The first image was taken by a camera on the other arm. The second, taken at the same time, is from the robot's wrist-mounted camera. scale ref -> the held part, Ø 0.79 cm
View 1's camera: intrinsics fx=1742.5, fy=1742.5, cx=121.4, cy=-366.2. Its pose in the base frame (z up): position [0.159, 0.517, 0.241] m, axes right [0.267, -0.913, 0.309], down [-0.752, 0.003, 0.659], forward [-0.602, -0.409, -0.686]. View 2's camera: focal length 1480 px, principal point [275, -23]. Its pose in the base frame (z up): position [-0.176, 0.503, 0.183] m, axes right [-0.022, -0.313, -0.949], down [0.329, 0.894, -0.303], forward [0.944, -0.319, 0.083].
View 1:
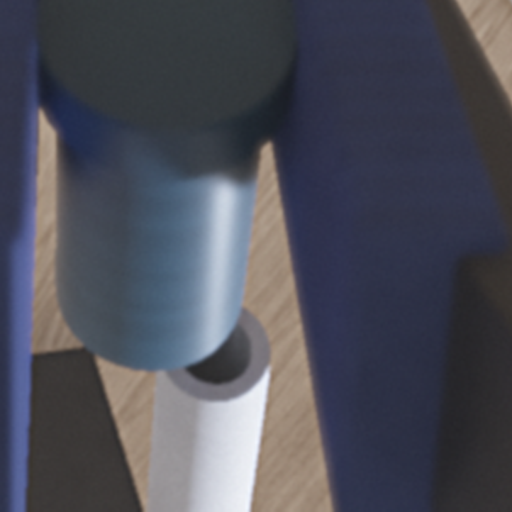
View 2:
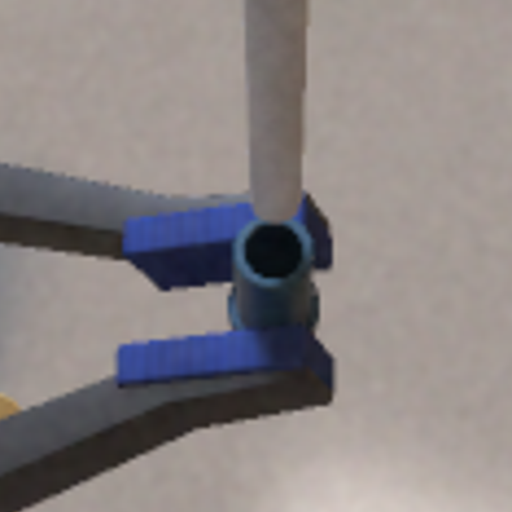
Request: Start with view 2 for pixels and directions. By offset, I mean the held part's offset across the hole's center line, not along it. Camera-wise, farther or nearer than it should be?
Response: Farther
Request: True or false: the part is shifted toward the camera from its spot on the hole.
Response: False
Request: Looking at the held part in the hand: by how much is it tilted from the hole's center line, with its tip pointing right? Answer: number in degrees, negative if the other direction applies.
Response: 0
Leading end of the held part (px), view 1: [214, 348]
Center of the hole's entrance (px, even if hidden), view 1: [149, 286]
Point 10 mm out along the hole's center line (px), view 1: [143, 366]
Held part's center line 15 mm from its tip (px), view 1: [202, 456]
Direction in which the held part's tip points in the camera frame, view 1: [0.03, -0.79, -0.61]
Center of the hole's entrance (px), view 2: [273, 250]
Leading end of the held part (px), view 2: [275, 198]
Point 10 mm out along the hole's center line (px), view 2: [273, 224]
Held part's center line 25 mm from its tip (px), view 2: [275, 121]
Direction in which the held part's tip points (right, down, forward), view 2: [0.00, 0.55, 0.84]
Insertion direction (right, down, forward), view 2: [0.00, 0.55, 0.84]
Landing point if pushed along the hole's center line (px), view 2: [275, 221]
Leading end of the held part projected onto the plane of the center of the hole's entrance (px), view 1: [221, 282]
